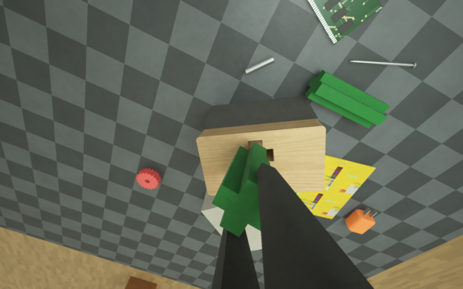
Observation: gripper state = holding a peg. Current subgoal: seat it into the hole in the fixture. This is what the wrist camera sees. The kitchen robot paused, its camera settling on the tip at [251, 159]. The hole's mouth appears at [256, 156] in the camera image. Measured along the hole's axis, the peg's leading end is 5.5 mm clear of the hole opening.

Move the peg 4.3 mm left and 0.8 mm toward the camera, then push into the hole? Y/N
No. That move goes the wrong way. Tilt the peg's rear end 9 degrees away from the camera, pivoting on its tip. Twist it 35 degrees counterclockwise, as seen from its rear end. Move the peg 4.3 mm right and 0.8 mm toward the camera. Then push it straight in.
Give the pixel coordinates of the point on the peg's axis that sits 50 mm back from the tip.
[248, 180]
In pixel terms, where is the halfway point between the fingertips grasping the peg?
[248, 192]
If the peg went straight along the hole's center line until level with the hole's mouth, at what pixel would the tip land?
[251, 156]
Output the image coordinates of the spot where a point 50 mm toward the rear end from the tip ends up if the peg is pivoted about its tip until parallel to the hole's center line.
[249, 189]
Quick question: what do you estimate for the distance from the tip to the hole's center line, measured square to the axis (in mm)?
4.4 mm
